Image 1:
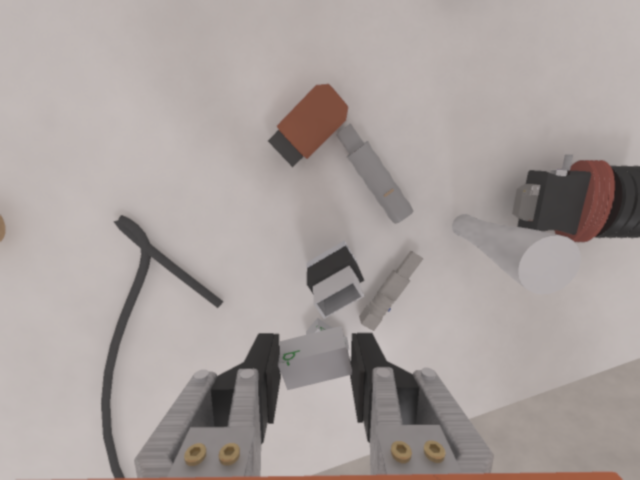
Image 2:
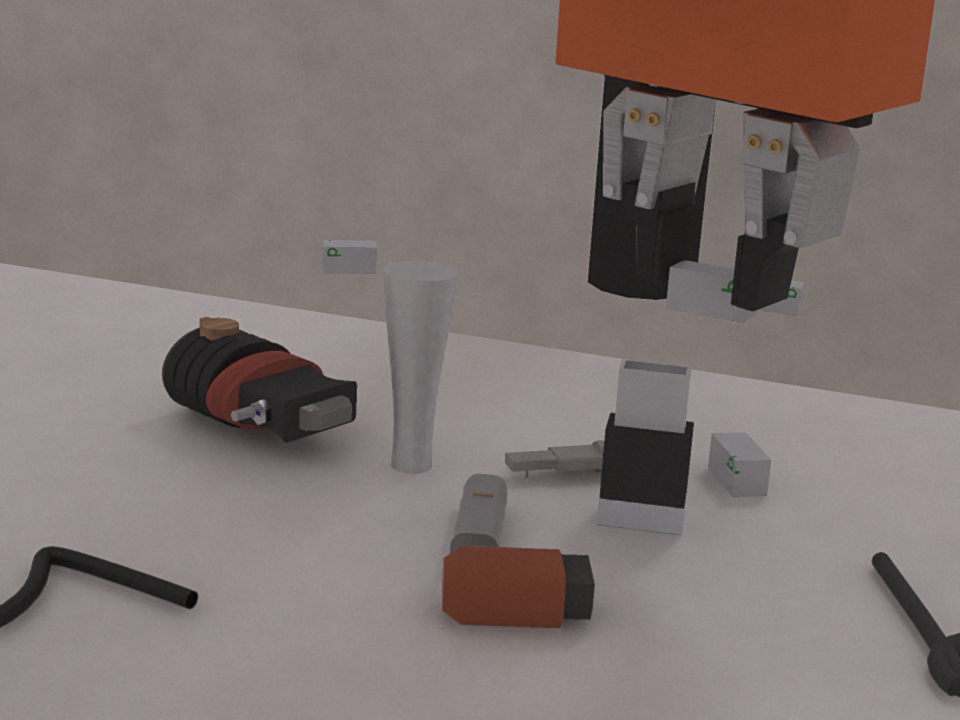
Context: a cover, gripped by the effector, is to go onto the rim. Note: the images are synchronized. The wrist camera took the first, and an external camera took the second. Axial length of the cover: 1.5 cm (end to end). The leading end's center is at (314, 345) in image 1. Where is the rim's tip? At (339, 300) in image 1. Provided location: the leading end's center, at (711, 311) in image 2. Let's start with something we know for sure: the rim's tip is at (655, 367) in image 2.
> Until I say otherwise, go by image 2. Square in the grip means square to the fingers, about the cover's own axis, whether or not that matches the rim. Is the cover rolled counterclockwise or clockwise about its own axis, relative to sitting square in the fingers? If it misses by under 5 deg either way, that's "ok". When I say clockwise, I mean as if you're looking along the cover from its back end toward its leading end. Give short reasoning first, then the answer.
Across its leading end, its midline runs from (673, 305) to (750, 318)
Square in the fingers, that would run from (677, 303) to (746, 320)
So it's rolled about 14° counterclockwise
Answer: counterclockwise
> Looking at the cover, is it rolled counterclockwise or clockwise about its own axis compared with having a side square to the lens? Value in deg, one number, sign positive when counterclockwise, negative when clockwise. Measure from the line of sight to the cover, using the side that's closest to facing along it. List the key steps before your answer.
Across its leading end, its midline runs from (673, 305) to (750, 318)
Square to the camera, that would run from (670, 307) to (752, 316)
So it's rolled about 18° clockwise
Answer: -18
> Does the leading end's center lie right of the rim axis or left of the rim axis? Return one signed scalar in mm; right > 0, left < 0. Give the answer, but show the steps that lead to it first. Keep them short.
Leading end at (711, 311), rim at (655, 367)
Gap along the axis ≈ 21.9 mm
Pushed straight on, it lands at (705, 370)
Its miss has a component of 49.6 px right
Scale that way ≈ 2.79 px/mm
Offset = 49.6 / 2.79 = 17.8 mm
Answer: +17.8
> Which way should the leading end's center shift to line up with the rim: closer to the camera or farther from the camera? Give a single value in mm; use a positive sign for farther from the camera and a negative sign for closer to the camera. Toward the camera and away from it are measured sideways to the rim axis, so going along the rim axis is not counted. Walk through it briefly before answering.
Image 2: leading end at (711, 311), rim at (655, 367)
Image 1: leading end at (314, 345), rim at (339, 300)
Let g be the gap along the axis, d the offset away from image 2's camera, and s the offset to the right in image 2
s ≈ 17.7 mm
In image 2 it looks 21.6 mm out along the axis: 0.95 g + 0.32 d = 21.6
In image 1 it looks 18.5 mm out along the axis: 0.47 g + 0.82 d + 0.33 s = 18.5
Solving: g = 21.7 mm, d = 3.0 mm
Answer: -3.0
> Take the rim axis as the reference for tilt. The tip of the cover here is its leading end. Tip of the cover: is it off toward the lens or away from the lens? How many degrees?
Toward the lens, 3°
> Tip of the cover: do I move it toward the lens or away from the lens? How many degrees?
Away from the lens, 3°
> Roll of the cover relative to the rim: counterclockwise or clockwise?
clockwise
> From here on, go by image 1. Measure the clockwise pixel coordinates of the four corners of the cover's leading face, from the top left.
(280, 340), (341, 325), (348, 350), (288, 365)
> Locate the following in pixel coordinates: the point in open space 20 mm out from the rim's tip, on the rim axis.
(342, 320)
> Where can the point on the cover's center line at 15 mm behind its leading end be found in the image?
(316, 368)
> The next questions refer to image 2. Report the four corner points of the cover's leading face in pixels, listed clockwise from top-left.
(665, 308), (680, 301), (757, 314), (744, 323)
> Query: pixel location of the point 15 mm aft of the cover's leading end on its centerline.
(715, 270)
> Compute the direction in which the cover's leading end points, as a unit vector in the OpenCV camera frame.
[-0.07, 0.96, 0.28]
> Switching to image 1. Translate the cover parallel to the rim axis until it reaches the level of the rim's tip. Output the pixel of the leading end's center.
(314, 320)
